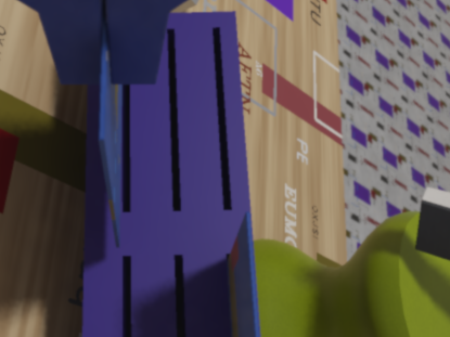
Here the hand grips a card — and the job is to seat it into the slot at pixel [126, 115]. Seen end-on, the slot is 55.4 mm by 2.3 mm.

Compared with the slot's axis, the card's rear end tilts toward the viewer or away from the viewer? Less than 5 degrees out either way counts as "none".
none

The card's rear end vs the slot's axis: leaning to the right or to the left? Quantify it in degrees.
2 degrees right

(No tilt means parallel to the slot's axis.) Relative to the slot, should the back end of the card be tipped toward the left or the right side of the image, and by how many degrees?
Toward the left side, 2 degrees

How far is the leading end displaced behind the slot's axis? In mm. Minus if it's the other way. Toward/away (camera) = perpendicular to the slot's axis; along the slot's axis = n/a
-11.1

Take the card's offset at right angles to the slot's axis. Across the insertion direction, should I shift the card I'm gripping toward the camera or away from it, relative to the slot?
I should shift it away from the camera.

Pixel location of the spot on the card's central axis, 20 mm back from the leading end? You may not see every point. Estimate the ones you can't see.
(117, 121)

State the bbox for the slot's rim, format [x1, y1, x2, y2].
[121, 29, 130, 212]

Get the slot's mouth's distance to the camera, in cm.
22.6 cm

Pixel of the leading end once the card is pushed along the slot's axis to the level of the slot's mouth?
(121, 154)

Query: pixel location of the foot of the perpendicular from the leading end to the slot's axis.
(124, 106)
